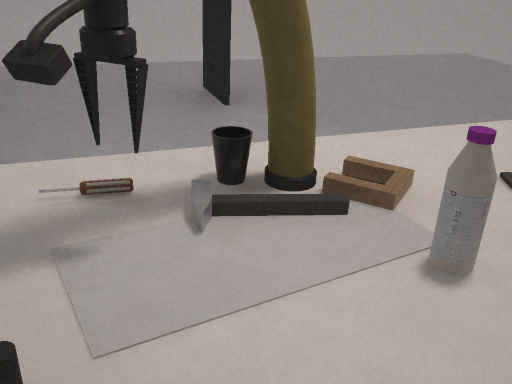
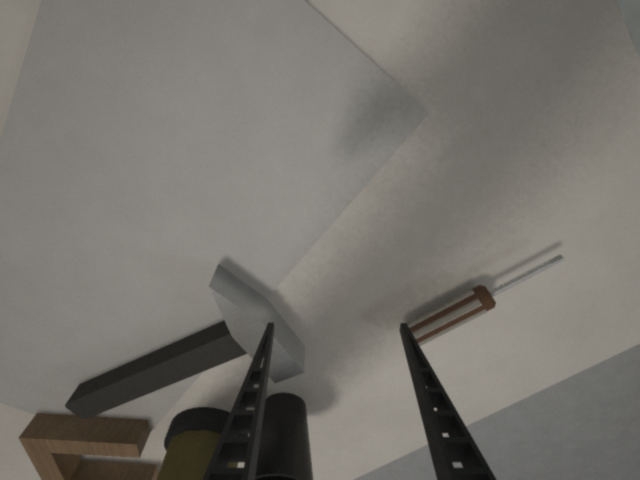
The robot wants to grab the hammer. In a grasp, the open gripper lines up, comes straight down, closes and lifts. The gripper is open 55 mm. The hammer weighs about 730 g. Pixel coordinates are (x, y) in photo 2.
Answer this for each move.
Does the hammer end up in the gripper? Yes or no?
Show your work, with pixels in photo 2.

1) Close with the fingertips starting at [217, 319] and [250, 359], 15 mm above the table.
Way in: clear.
The fingers overlap it by 7 mm from their tips.
Width at the pads: 27 mm
Once gripped, the pads press on it head-on.
Weight: about 730 g
Center of mass: [251, 336], 16 mm horizontally from the middle of where it's gripped
The pads can hold that.
Answer: Yes
